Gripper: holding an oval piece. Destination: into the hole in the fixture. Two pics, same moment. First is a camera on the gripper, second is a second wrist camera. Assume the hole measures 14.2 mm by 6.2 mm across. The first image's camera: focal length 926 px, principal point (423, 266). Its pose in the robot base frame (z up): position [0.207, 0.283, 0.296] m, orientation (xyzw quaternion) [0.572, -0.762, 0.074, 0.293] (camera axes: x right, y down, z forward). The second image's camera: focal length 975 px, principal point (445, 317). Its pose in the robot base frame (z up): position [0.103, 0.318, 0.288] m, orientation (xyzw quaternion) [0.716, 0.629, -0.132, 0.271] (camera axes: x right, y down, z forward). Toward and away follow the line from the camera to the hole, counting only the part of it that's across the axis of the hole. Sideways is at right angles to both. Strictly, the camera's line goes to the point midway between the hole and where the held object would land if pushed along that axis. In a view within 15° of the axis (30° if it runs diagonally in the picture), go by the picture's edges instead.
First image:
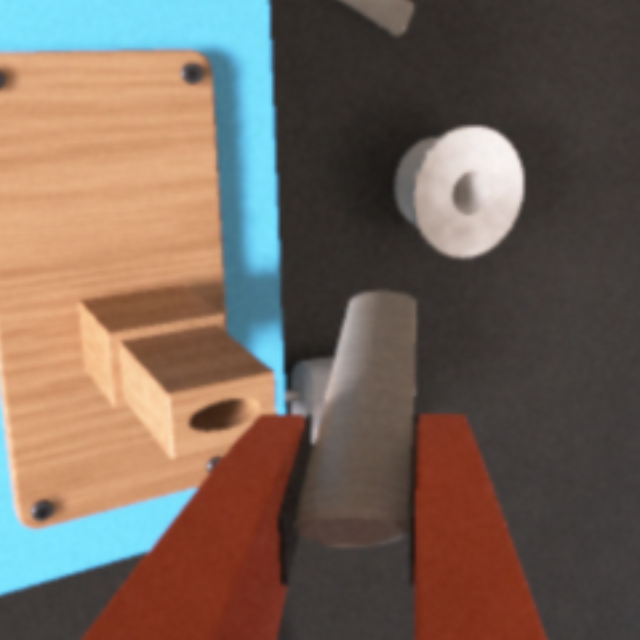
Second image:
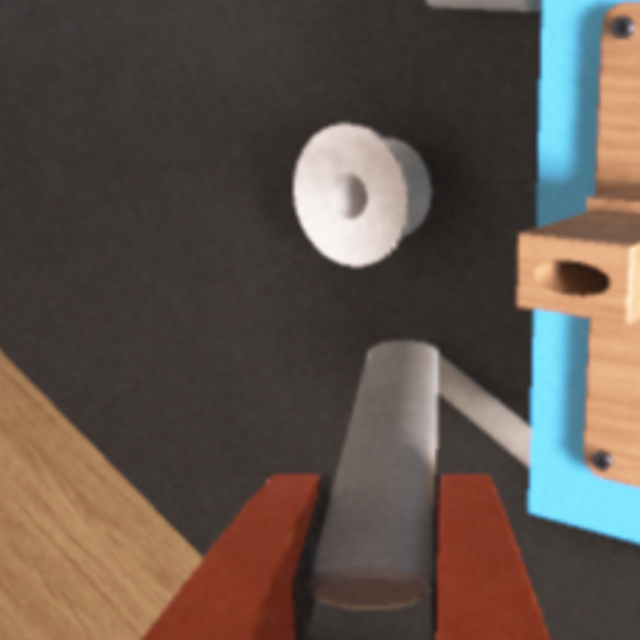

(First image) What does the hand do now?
Tilt the oval piece's back end 21° up in the image and 25° away from the camera, pivoting on its tip. Move the oval piece 3.51 cm down in the image and 1.22 cm towards the camera. Then guide it straight in.
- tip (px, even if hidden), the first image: (383, 302)
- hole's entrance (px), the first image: (225, 414)
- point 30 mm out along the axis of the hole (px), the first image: (291, 480)
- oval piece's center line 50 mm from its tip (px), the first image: (368, 404)
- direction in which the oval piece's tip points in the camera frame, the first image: [0.00, -0.26, 0.97]
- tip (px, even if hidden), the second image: (403, 352)
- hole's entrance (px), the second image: (572, 278)
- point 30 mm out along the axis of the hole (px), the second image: (483, 317)
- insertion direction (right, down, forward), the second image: [0.53, -0.22, 0.82]
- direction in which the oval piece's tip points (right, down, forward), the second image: [0.00, -0.26, 0.97]
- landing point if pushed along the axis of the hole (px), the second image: (412, 348)
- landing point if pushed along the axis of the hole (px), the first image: (375, 298)
